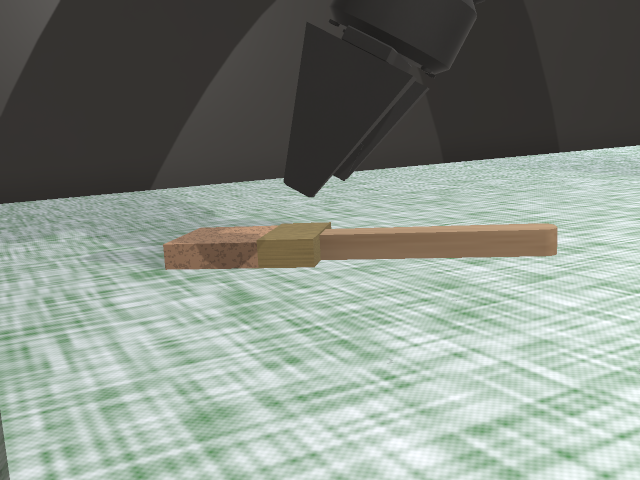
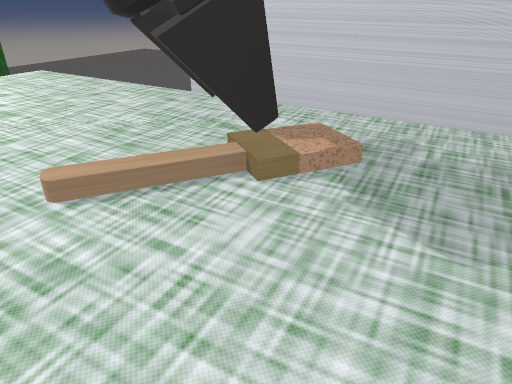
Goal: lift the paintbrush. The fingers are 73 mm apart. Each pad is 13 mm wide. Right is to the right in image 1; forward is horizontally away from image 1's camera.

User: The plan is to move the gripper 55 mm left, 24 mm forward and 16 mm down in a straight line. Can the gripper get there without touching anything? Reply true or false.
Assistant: true
